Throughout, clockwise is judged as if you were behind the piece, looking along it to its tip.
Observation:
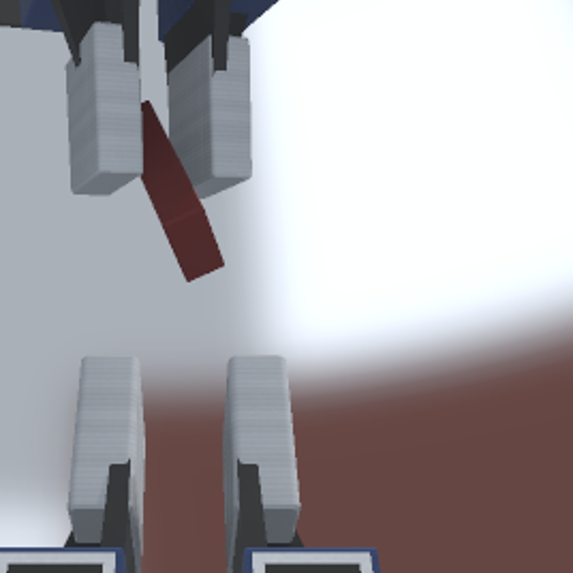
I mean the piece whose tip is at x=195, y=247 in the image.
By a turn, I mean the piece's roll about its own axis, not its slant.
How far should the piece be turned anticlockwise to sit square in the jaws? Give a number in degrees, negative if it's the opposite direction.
31
